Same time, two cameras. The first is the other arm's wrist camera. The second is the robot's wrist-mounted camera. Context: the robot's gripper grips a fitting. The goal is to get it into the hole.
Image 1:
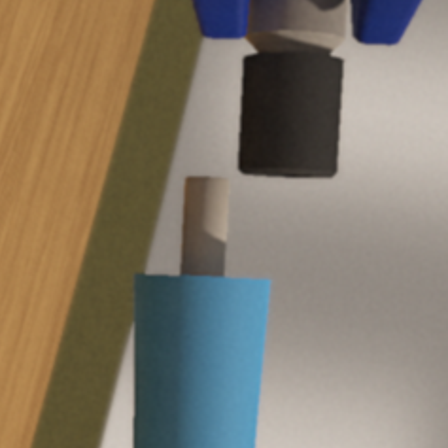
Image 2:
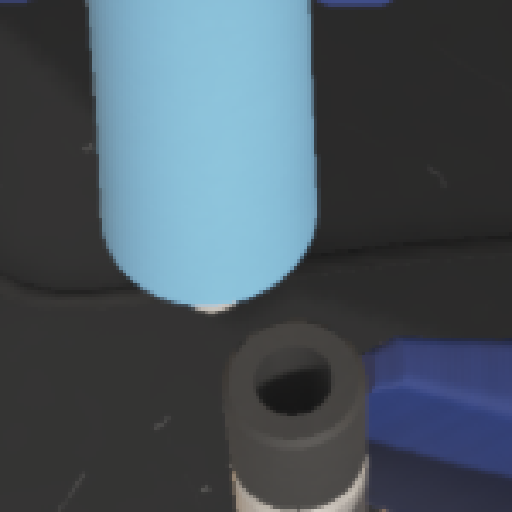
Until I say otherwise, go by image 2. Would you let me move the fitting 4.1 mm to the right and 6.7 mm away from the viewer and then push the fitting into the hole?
Not yet. That move goes the wrong way. Move the fitting 4.1 mm to the right and 6.7 mm toward the viewer. Then slide it straight in.
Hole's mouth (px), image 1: (286, 176)
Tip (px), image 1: (207, 177)
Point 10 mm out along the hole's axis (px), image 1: (280, 298)
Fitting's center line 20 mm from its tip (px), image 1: (195, 411)
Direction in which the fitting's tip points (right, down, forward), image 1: [0.05, -0.99, -0.10]
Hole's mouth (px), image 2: (293, 380)
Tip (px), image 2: (212, 283)
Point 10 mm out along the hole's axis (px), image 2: (288, 297)
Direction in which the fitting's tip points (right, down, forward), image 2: [0.14, 0.34, 0.93]
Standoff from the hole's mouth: 0.2 mm
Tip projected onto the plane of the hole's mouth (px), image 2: (212, 285)
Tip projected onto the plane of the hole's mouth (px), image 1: (207, 175)
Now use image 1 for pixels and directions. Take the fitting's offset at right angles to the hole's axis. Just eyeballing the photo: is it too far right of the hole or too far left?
It's too far left.
